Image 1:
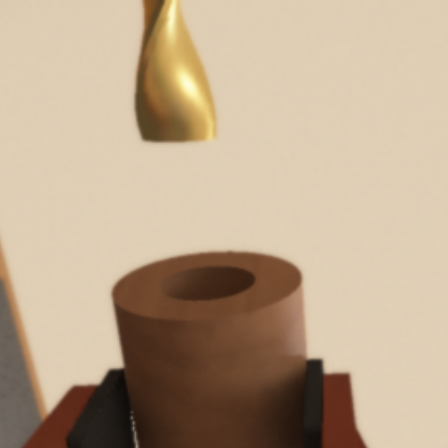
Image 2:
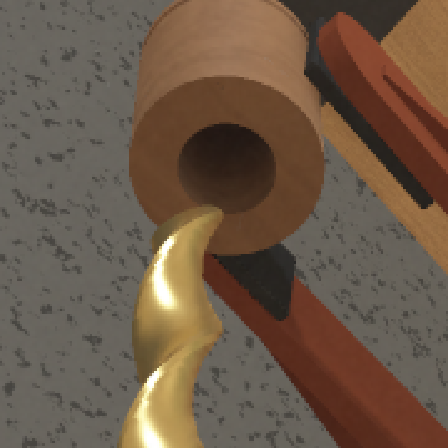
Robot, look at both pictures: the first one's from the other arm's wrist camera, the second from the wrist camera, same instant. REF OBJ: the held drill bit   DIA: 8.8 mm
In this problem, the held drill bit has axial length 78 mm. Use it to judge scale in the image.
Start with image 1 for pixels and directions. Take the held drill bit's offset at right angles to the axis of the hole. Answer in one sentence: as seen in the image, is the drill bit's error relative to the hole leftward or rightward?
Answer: Its error is leftward.

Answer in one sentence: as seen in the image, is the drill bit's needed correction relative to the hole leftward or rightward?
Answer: Its needed correction is rightward.

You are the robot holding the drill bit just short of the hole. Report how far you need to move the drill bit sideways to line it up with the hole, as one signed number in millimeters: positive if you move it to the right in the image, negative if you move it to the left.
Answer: +1 mm

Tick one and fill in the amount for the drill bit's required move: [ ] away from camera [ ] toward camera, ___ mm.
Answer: Toward camera, 4 mm
